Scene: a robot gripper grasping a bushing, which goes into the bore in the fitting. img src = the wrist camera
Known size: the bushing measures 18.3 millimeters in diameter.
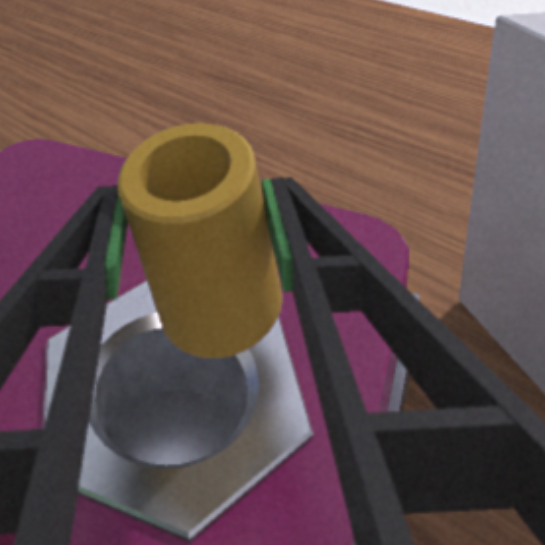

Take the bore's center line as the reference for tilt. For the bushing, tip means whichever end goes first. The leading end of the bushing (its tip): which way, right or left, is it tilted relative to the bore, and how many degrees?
Right, 8.9°

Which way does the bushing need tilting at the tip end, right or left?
Left

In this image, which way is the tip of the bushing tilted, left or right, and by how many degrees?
Right, 8.9 degrees

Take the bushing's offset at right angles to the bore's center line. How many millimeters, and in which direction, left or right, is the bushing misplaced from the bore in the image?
7.6 mm, right

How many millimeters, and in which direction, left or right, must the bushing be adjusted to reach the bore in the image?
7.6 mm, left

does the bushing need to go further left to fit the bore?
yes

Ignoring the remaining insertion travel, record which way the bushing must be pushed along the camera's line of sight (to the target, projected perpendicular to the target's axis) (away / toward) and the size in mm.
Toward, 6.6 mm

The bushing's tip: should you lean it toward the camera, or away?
toward

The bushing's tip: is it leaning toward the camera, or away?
away
